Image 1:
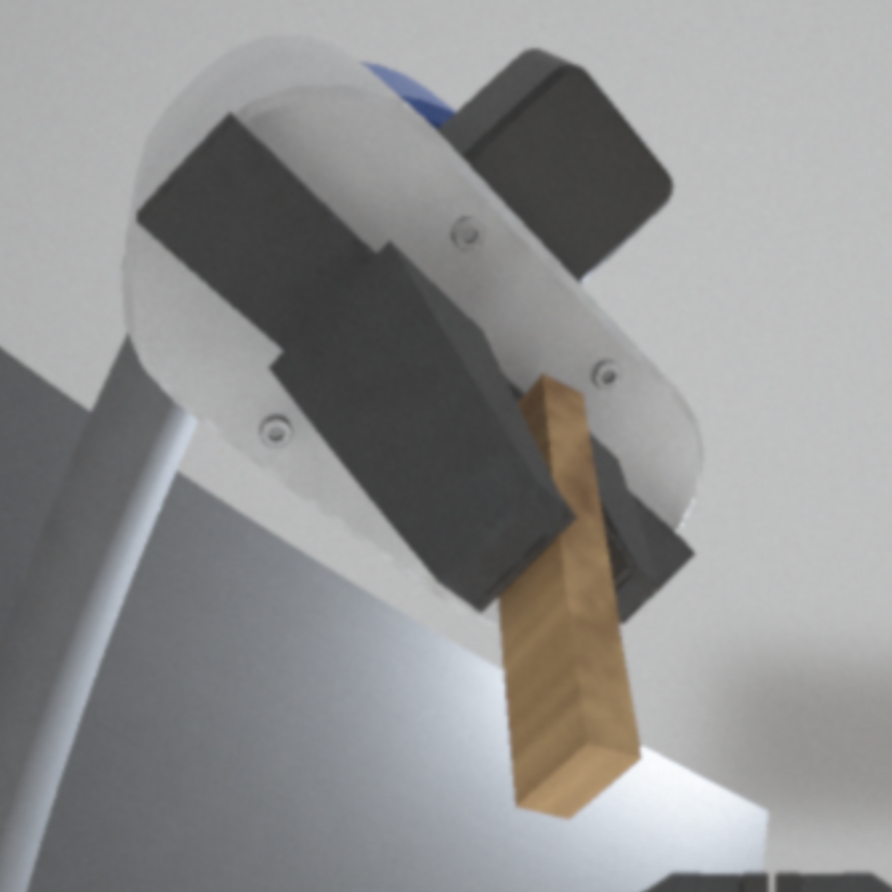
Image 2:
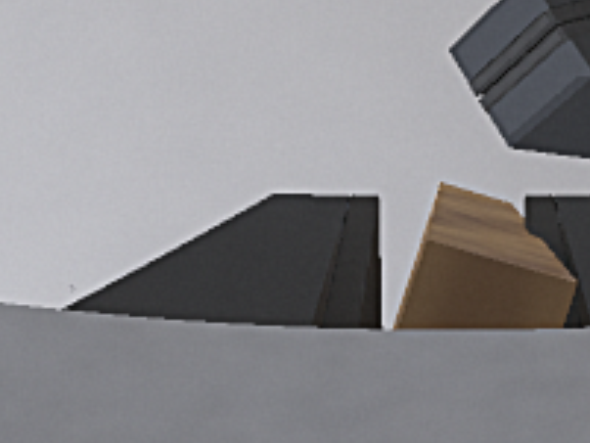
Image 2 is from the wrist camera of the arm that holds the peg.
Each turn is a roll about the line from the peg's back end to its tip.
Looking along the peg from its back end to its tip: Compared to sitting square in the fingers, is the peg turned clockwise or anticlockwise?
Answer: Clockwise
